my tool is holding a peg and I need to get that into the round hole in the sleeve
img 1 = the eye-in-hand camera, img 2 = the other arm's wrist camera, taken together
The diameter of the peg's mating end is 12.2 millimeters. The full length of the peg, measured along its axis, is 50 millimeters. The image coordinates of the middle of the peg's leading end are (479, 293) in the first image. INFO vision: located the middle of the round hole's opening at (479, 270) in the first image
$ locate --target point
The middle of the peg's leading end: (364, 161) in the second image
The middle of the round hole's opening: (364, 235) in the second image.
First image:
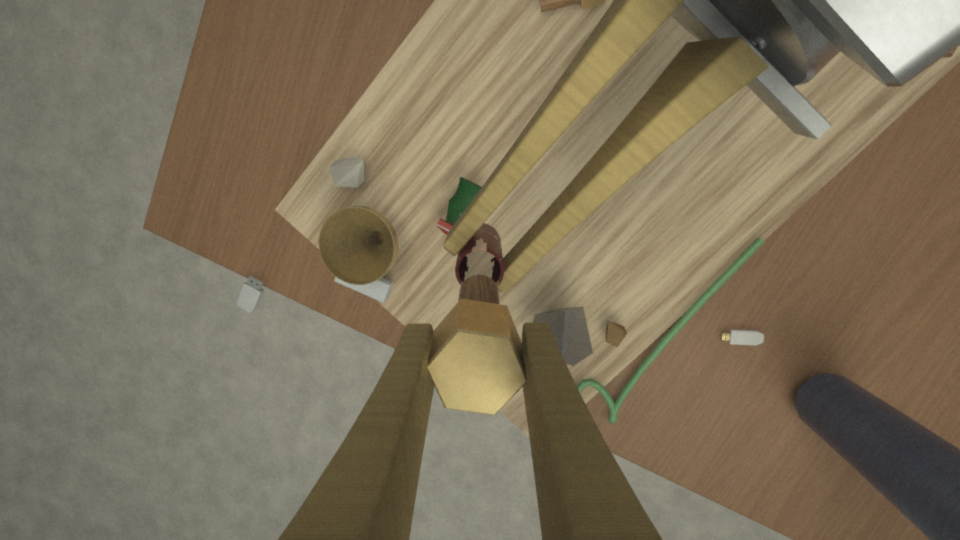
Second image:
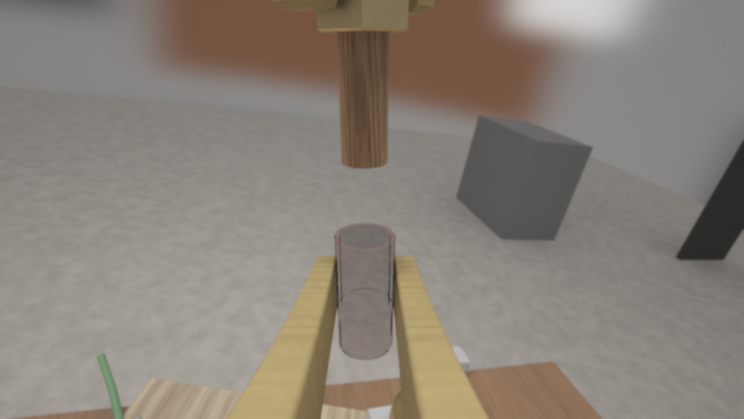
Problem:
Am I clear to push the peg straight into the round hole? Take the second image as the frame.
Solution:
Yes. It's lined up and straight, so push it straight in.
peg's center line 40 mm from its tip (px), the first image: (477, 353)
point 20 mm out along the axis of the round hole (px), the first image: (479, 290)
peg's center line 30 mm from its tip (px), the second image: (363, 38)
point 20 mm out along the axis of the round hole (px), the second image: (364, 169)
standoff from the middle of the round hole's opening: 22.2 mm
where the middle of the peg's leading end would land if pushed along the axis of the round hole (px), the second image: (364, 235)
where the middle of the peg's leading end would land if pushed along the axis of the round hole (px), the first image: (479, 270)
